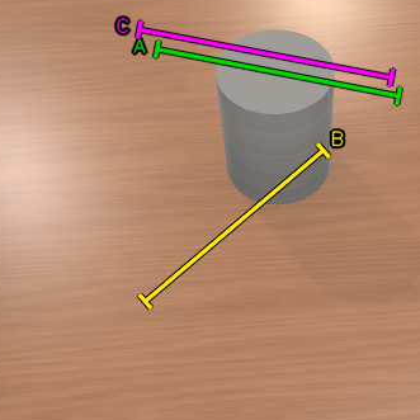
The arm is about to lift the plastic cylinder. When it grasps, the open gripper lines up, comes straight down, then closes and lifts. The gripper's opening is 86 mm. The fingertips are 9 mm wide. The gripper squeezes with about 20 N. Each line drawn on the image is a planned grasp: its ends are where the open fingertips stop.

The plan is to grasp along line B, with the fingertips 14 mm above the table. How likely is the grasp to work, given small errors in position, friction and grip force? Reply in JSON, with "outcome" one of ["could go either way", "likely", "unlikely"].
{"outcome": "unlikely"}
